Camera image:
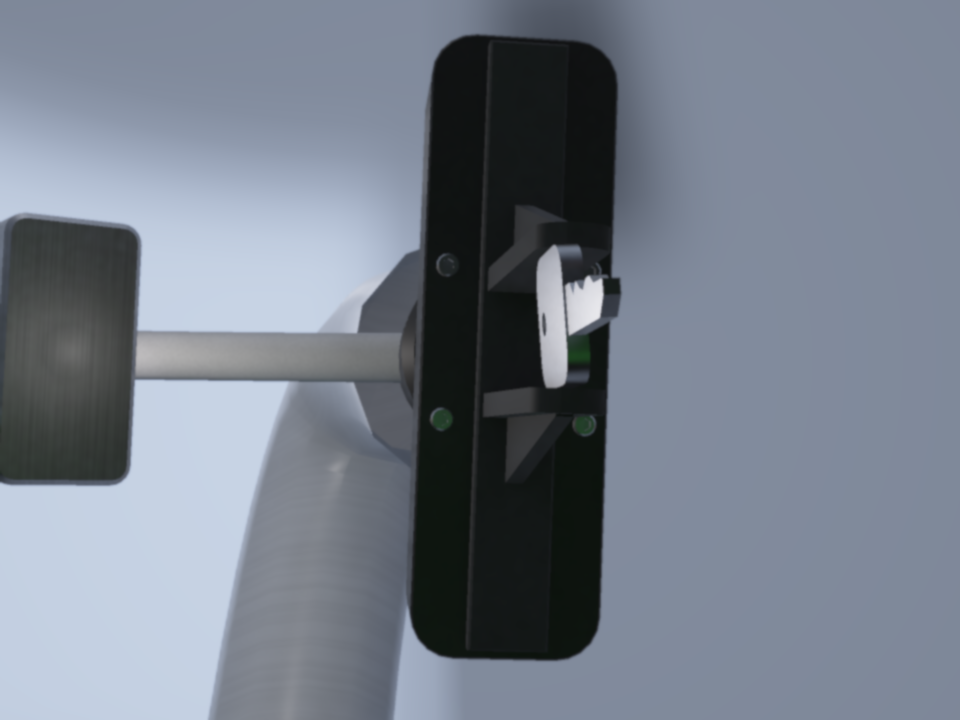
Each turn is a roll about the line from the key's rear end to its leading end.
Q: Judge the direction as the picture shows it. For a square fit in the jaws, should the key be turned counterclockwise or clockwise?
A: Clockwise

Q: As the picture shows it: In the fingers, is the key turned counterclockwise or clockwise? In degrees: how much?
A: Counterclockwise, 6°
